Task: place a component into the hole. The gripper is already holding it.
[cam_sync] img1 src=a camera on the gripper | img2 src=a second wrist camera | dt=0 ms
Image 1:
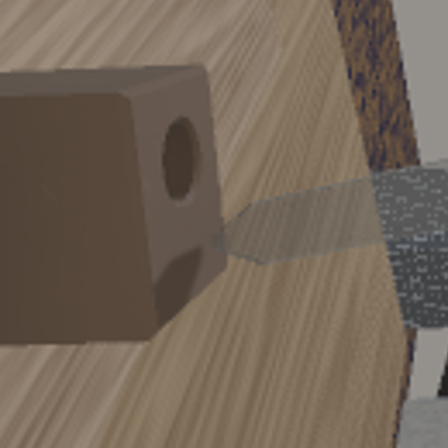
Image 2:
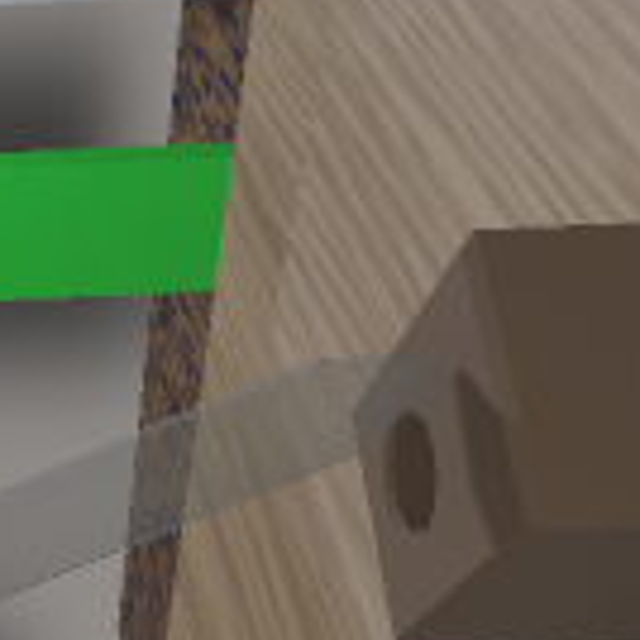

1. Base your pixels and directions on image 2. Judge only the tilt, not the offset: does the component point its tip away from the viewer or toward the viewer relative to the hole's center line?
Toward
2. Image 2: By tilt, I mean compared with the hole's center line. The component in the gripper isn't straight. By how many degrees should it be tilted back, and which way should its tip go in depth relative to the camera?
5.6°, tip away from the camera
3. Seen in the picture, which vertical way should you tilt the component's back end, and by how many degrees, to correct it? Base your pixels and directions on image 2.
Up, 20.6°
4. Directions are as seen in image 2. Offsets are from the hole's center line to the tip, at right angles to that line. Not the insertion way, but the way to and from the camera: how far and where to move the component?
12.5 mm farther from the camera
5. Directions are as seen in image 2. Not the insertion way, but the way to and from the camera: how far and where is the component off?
12.5 mm too close to the camera
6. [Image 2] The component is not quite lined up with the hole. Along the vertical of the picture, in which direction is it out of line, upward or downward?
Upward
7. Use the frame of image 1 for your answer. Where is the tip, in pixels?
(216, 242)
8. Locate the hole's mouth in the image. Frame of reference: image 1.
(182, 161)
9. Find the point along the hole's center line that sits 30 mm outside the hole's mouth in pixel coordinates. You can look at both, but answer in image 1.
(354, 155)
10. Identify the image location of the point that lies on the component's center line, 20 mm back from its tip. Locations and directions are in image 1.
(307, 223)
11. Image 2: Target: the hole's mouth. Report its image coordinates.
(408, 475)
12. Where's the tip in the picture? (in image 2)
(430, 368)
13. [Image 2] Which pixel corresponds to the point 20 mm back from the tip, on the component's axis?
(251, 441)
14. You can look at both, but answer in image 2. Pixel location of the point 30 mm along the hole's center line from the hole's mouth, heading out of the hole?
(150, 485)
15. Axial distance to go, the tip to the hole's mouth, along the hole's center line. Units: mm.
2.3 mm
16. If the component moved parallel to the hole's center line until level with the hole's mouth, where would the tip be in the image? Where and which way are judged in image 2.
(451, 367)
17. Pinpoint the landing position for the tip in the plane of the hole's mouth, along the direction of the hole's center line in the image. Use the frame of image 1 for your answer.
(204, 243)
